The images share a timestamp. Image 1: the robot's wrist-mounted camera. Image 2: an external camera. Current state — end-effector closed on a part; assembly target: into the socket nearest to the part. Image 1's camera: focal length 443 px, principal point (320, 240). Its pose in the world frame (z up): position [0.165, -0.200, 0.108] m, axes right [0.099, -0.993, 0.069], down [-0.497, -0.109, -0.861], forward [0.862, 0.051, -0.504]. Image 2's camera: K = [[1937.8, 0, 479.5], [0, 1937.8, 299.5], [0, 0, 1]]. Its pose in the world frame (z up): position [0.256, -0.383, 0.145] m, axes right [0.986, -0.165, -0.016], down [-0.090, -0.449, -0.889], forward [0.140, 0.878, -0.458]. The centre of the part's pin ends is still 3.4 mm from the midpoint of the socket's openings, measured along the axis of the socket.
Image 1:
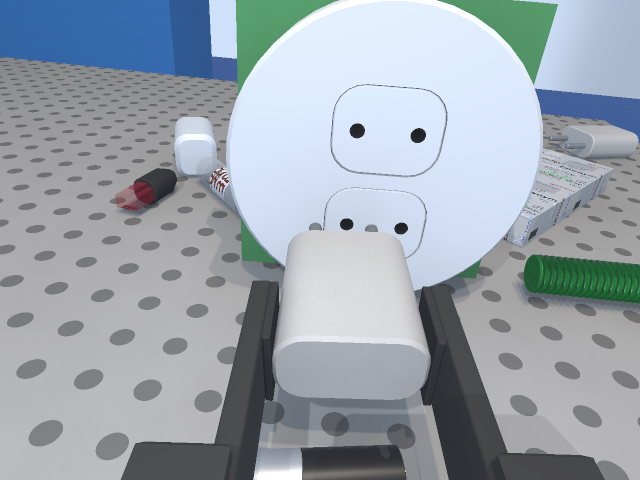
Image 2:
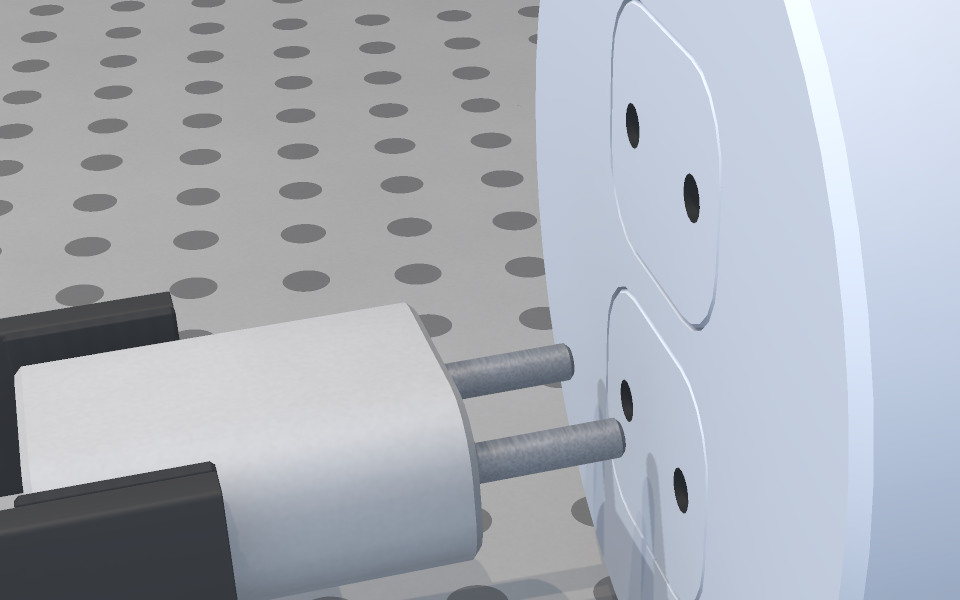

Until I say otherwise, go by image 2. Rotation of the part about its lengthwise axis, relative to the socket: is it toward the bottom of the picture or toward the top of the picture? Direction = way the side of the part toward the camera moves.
Up
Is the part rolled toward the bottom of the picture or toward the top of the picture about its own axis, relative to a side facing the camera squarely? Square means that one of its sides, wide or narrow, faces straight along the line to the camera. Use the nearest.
Down
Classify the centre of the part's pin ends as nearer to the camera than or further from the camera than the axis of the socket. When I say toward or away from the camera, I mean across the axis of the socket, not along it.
Further
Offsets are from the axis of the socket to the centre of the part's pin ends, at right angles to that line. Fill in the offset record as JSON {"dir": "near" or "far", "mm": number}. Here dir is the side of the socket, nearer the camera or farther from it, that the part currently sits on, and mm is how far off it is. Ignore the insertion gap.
{"dir": "far", "mm": 9}
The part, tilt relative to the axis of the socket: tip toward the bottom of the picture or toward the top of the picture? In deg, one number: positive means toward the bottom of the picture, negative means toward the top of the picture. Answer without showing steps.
-3
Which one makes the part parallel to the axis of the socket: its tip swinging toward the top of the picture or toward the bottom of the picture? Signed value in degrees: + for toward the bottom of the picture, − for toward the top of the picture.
+3
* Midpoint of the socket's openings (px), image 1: (373, 226)
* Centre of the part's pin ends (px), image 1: (343, 228)
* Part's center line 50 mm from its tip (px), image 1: (348, 333)
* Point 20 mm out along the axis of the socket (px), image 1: (378, 257)
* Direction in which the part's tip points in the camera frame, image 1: [0.02, -0.54, 0.84]
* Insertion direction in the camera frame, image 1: [0.04, -0.50, 0.86]
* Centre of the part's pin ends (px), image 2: (594, 397)
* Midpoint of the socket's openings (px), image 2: (652, 443)
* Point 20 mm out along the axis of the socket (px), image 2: (471, 469)
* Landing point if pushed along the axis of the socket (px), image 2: (623, 393)
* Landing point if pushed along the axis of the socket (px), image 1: (343, 223)
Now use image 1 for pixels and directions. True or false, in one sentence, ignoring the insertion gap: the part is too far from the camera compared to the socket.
False, it is not too far from the camera.
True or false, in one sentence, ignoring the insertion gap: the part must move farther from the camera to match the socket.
True, it must move farther from the camera.
